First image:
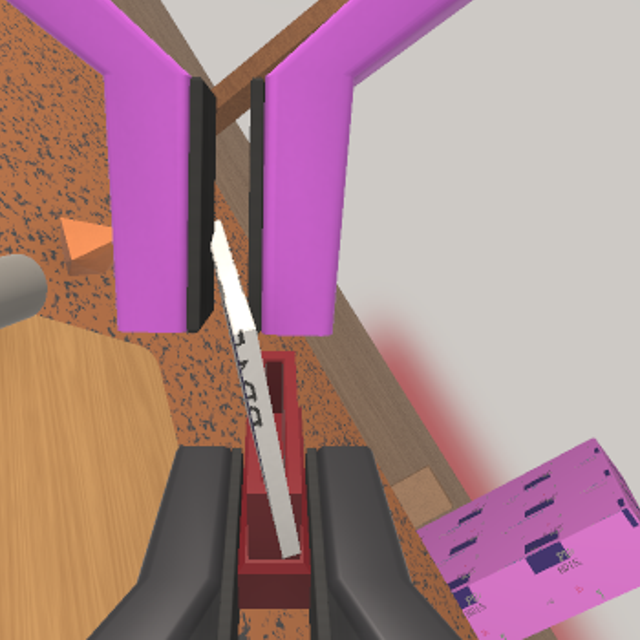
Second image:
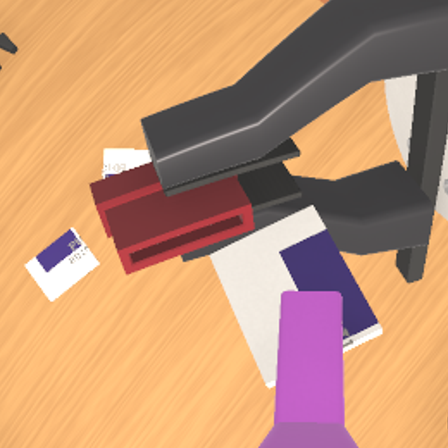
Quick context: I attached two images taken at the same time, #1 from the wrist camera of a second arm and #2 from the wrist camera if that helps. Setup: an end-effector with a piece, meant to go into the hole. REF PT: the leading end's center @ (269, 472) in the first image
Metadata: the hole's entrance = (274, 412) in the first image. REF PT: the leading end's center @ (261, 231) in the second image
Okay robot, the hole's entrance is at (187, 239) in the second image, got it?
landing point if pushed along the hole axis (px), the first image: (270, 495)
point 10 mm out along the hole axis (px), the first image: (274, 362)

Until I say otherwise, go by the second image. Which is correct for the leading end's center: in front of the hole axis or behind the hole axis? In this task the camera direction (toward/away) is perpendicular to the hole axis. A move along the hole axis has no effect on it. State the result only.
behind

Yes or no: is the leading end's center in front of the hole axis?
no

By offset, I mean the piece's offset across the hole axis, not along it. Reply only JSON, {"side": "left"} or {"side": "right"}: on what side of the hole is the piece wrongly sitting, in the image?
{"side": "right"}

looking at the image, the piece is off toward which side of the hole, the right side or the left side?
the right side

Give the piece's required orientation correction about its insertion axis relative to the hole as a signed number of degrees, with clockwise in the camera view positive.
13°
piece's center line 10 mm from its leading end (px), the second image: (280, 268)

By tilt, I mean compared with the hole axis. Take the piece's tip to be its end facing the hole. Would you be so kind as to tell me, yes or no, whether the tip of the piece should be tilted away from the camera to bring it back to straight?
Yes

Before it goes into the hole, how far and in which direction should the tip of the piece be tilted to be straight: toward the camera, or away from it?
8° away from the camera
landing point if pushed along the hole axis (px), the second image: (254, 218)
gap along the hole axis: 0.0045 m
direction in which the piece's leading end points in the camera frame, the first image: [0.15, 0.90, 0.41]

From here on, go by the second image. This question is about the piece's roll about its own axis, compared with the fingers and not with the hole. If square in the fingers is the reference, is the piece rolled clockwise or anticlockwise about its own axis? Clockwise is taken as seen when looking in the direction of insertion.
anticlockwise
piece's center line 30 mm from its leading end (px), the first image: (228, 281)
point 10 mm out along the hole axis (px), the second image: (202, 271)
